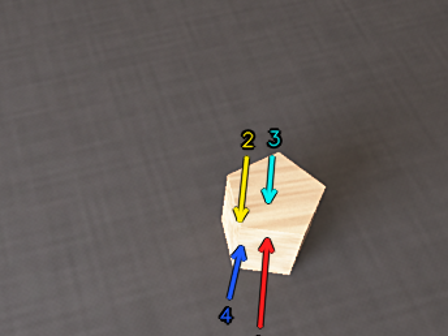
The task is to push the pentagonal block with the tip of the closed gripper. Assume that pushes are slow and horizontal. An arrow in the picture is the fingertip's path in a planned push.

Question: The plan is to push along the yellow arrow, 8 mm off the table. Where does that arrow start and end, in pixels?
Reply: From (246, 157) to (239, 219)

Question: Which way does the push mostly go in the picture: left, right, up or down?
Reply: down

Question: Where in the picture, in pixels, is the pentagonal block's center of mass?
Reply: (269, 217)

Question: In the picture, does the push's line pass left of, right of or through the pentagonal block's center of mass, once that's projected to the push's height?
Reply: Left of it

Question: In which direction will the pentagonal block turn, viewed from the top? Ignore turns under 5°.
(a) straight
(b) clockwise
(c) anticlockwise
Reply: c
